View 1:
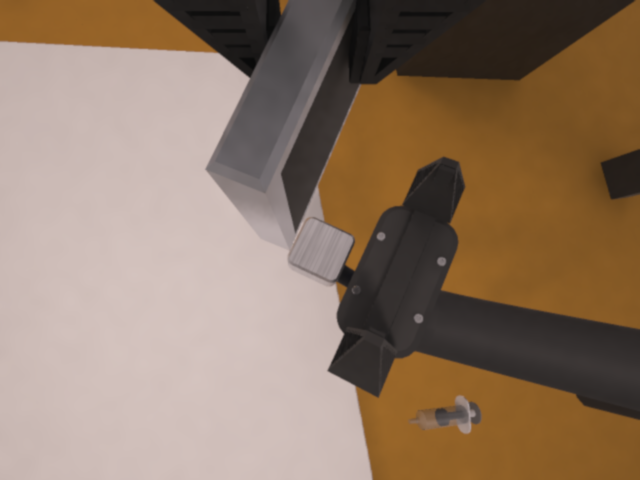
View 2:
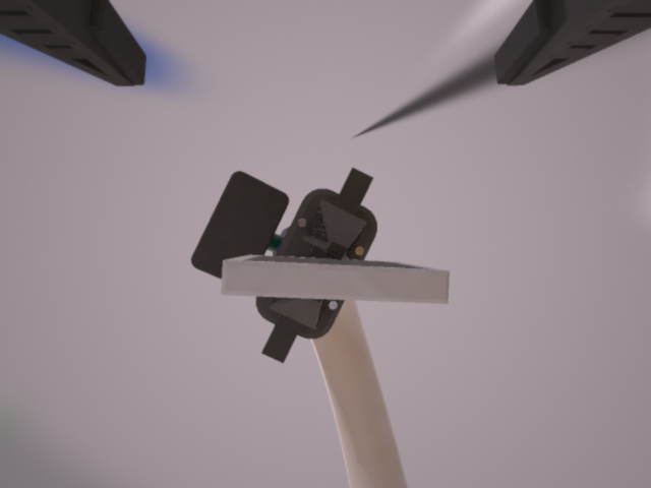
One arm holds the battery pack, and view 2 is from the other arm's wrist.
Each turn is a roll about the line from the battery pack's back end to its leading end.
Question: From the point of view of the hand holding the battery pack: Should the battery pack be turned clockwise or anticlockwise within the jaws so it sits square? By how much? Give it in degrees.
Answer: anticlockwise, 23 degrees
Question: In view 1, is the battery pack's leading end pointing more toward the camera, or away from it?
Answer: away
